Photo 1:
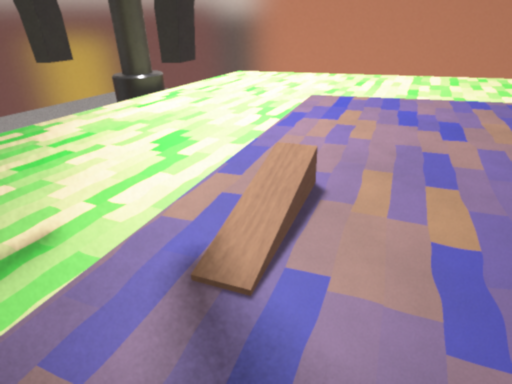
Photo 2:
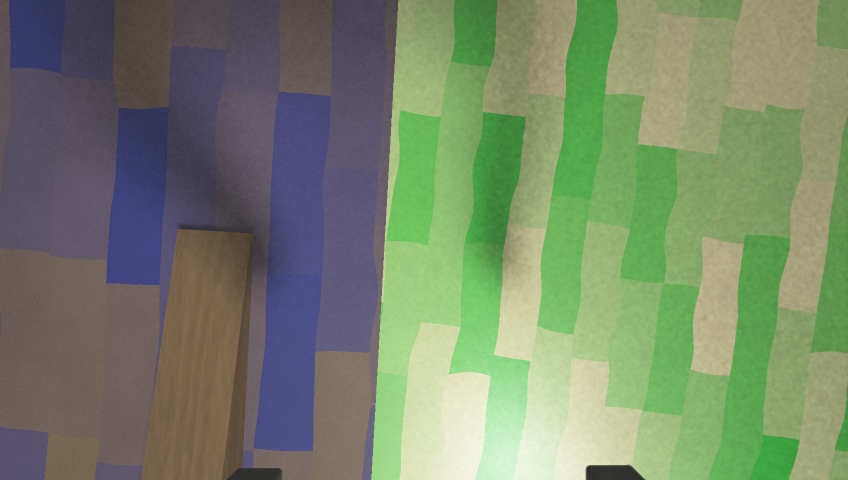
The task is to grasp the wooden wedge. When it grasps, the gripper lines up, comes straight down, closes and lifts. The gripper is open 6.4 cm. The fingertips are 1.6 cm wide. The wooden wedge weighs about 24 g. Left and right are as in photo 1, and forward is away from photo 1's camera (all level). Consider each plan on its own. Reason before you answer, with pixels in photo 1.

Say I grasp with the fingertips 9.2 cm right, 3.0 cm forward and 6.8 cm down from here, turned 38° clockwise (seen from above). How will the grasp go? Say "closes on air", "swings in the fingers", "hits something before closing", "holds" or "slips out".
Open fingertips: [262, 150] and [325, 177]
Their height above the table: 1.0 cm
Way in: clear.
The fingers overlap it by 1.5 cm from their tips.
They meet a corner or a slope.
That's too steep for friction to hold.
Answer: slips out

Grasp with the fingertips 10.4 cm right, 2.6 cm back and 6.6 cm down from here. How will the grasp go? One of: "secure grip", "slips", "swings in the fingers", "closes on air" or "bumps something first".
Open fingertips: [262, 190] and [389, 204]
Their height above the table: 1.2 cm
Way in: a finger hits the wooden wedge at [265, 175].
Answer: bumps something first

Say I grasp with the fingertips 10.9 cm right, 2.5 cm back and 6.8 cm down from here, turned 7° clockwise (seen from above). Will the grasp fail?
Open fingertips: [275, 189] and [399, 210]
Their height above the table: 1.0 cm
Way in: a finger hits the wooden wedge at [265, 168].
Answer: Yes.

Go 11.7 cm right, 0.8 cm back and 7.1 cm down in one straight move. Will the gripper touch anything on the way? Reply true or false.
Path of the gripper's tip: [113, 61] to [339, 189]
Height above the table: 7.8 cm to 0.7 cm
After 12.2 cm, a finger hits the wooden wedge at [258, 176].
Answer: true

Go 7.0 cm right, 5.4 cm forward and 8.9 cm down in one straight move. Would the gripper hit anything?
Path of the gripper's tip: [113, 61] to [257, 177]
Height above the table: 7.8 cm to -1.1 cm
After 7.6 cm, a finger hits the wooden wedge at [279, 142].
Answer: Yes.
